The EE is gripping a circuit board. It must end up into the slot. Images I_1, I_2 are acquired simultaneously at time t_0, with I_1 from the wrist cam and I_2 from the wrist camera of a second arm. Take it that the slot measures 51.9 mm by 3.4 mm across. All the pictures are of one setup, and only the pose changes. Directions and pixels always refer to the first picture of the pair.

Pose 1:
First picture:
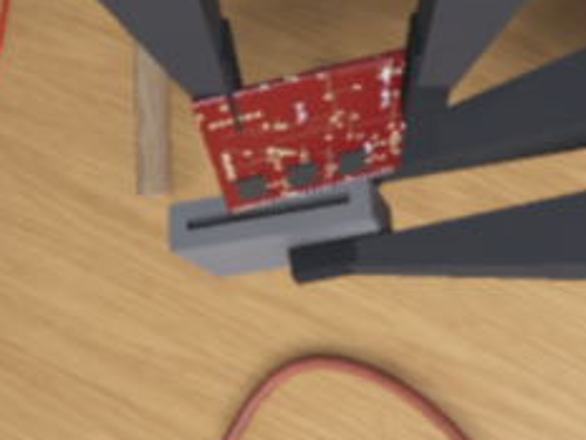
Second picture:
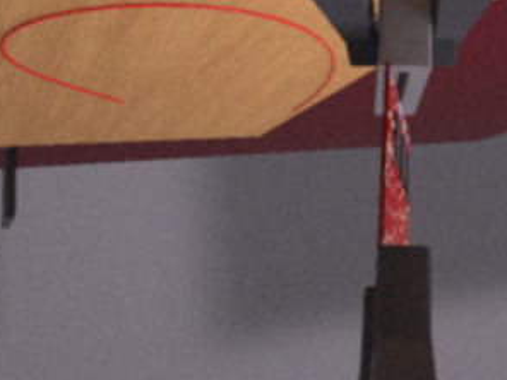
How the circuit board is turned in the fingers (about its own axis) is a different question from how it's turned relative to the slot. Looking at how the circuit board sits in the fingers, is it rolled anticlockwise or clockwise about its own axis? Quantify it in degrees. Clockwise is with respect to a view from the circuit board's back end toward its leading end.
anticlockwise, 13.5 deg
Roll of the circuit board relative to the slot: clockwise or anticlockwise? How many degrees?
anticlockwise, 10.4 deg
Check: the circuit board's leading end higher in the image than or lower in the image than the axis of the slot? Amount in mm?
higher, 3 mm
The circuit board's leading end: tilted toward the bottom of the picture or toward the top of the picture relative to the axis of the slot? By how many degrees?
down, 3.0 deg
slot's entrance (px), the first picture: (266, 211)
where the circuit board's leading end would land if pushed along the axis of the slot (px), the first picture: (320, 198)
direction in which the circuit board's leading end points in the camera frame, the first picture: [0.00, 0.43, 0.90]

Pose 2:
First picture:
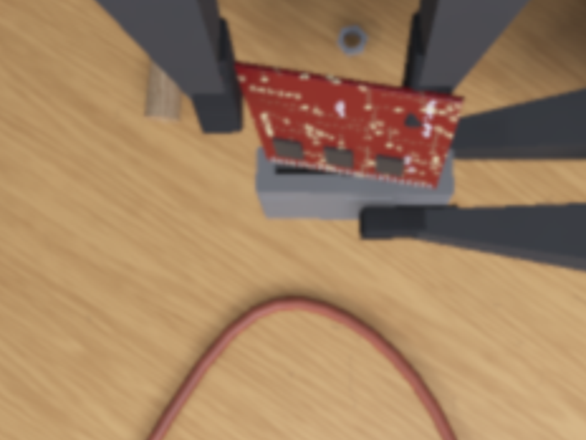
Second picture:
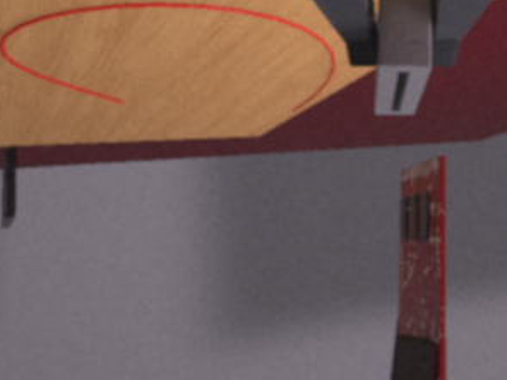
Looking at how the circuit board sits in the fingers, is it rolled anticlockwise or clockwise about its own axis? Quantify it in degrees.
clockwise, 12.5 deg
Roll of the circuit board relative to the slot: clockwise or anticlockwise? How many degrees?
clockwise, 9.6 deg
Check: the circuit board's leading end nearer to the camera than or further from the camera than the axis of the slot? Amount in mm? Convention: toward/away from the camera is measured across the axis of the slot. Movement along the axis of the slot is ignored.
nearer, 7 mm
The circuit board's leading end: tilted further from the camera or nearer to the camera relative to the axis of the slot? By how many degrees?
nearer, 0.5 deg
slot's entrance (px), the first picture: (354, 170)
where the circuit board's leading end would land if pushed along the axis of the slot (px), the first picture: (350, 192)
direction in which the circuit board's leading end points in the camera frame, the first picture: [0.02, 0.33, 0.94]

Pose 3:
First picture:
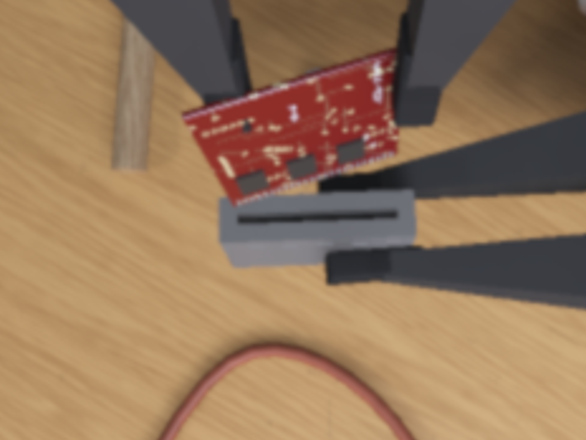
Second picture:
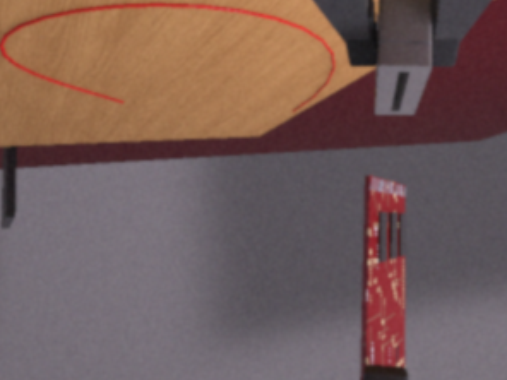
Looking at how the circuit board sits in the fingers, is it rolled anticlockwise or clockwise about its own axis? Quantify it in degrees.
anticlockwise, 15.6 deg
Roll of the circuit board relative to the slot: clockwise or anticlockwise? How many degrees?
anticlockwise, 15.6 deg
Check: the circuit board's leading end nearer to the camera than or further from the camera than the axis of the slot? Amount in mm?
further, 4 mm
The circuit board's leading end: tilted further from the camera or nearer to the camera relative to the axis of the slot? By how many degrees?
0.0 deg
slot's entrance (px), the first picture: (317, 216)
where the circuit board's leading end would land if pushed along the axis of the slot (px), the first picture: (317, 205)
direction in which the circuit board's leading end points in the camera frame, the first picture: [0.04, 0.36, 0.93]
